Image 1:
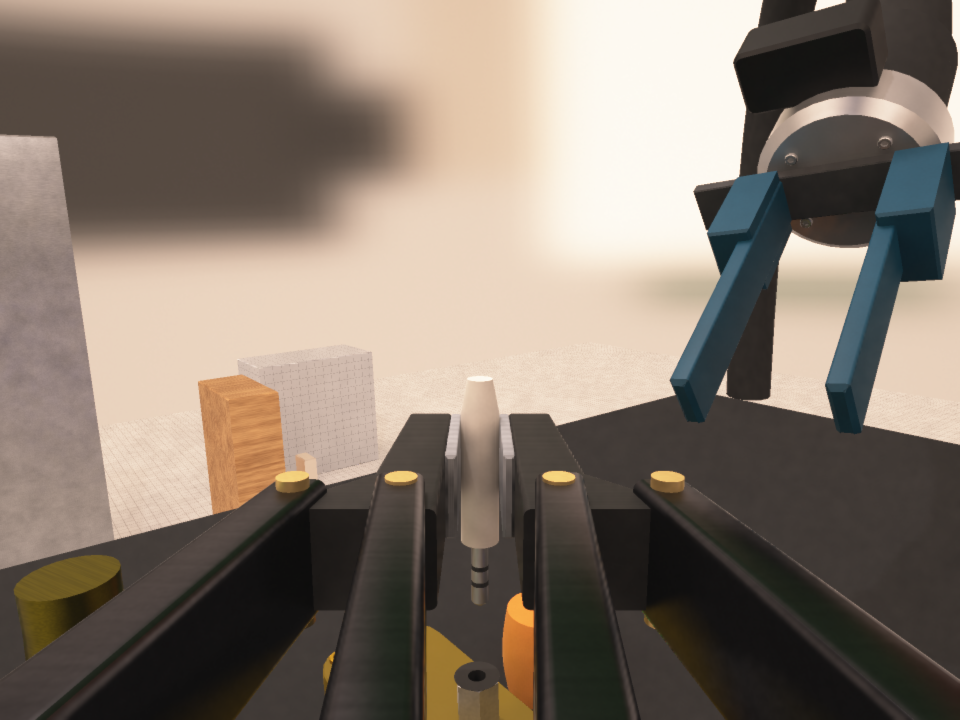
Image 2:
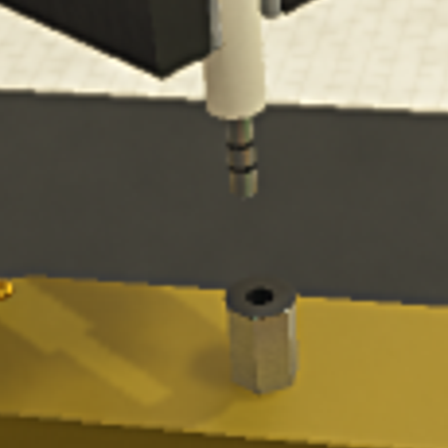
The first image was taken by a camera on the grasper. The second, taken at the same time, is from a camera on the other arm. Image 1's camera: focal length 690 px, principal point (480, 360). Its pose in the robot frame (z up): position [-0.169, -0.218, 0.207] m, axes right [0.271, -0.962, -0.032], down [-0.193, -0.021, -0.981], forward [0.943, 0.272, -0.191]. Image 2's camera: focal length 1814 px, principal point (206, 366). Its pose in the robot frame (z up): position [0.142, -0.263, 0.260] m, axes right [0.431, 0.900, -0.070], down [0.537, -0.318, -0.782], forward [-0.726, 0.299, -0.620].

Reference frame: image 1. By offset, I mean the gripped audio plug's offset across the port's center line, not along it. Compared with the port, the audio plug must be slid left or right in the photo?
Left

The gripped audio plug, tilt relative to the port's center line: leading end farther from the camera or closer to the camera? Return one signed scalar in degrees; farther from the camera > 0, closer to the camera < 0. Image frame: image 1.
-0.5

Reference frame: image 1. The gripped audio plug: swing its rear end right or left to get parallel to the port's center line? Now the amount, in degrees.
left, 1.9°

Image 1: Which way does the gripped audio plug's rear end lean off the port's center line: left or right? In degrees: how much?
right, 1.9°
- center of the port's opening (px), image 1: (476, 675)
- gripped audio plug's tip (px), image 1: (479, 602)
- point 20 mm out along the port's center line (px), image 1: (473, 590)
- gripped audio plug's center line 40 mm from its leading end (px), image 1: (479, 418)
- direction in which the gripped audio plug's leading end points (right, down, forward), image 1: [0.00, 0.98, 0.18]
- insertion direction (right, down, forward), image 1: [0.03, 0.98, 0.19]
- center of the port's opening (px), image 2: (260, 296)
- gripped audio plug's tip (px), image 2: (244, 192)
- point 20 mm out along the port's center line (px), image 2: (252, 174)
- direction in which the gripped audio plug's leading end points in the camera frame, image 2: [0.09, 0.76, 0.64]
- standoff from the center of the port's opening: 17.6 mm
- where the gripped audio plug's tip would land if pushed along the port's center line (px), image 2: (251, 299)
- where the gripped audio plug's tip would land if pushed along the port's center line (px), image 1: (482, 676)
